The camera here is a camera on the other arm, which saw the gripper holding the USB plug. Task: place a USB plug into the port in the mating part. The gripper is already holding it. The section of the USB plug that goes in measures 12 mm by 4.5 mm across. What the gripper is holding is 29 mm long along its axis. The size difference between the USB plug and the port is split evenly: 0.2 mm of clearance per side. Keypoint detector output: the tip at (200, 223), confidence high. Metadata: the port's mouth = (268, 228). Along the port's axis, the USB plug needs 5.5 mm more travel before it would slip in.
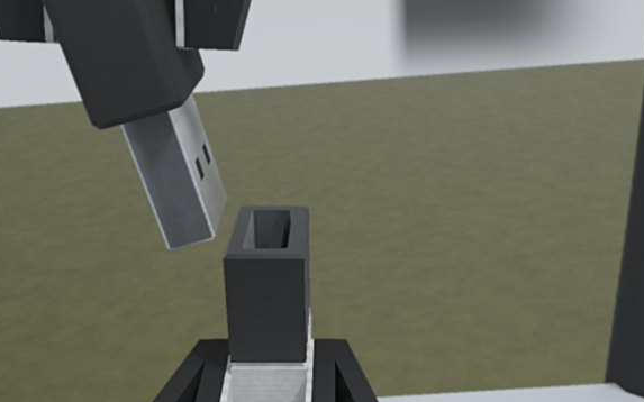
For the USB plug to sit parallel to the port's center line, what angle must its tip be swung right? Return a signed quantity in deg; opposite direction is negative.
-15
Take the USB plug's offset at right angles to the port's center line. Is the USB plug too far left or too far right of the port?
left
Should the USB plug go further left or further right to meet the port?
right
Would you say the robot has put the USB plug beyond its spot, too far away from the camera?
No
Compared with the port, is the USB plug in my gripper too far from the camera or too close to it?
It's too close to the camera.
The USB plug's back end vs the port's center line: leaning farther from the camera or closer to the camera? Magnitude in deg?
Farther, 3°
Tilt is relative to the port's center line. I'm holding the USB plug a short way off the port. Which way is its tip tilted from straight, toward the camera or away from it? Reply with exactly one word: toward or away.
toward
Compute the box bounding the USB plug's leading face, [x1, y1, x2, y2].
[168, 199, 228, 252]
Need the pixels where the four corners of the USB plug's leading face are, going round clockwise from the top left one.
(186, 210), (228, 199), (216, 239), (168, 252)
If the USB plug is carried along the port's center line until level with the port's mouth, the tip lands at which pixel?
(204, 276)
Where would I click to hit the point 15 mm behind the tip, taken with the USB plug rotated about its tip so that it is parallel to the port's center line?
(186, 61)
